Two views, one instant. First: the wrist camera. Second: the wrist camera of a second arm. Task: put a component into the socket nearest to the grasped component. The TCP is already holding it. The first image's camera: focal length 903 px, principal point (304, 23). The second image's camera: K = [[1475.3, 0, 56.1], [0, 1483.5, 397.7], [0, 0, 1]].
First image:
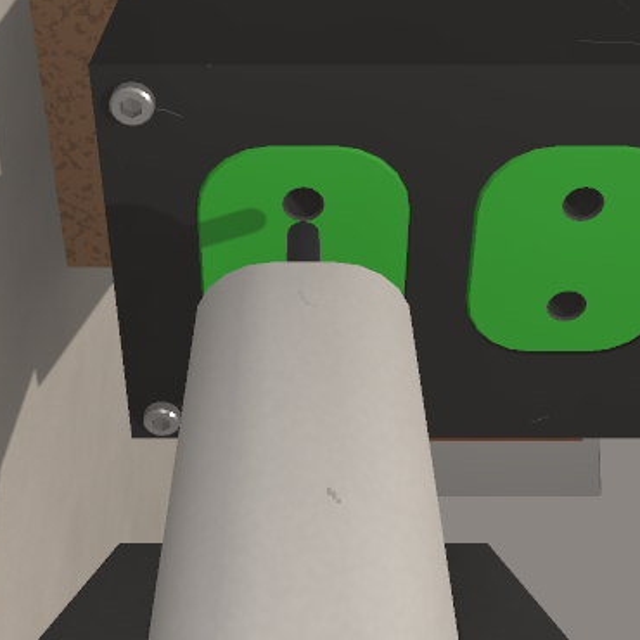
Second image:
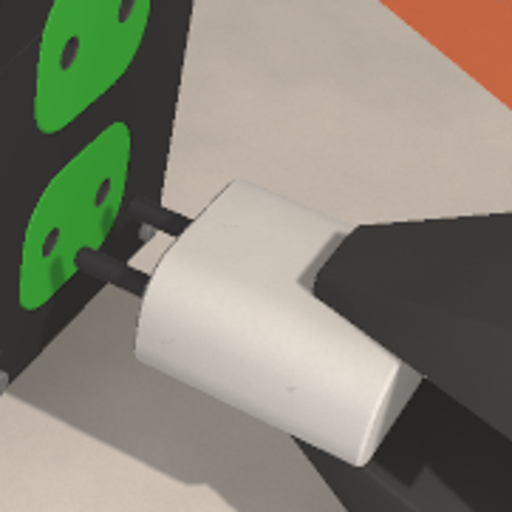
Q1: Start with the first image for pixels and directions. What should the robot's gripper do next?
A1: It's lined up and straight, so push it straight in.
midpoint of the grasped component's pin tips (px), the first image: (303, 285)
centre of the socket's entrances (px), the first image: (303, 256)
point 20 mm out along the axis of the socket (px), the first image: (303, 361)
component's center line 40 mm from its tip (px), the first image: (303, 559)
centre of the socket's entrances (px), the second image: (77, 216)
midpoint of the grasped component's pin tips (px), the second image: (105, 229)
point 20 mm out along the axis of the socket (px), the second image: (169, 258)
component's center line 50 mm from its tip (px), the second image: (348, 340)
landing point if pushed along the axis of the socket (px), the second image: (77, 216)
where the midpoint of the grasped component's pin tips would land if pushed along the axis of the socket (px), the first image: (303, 257)
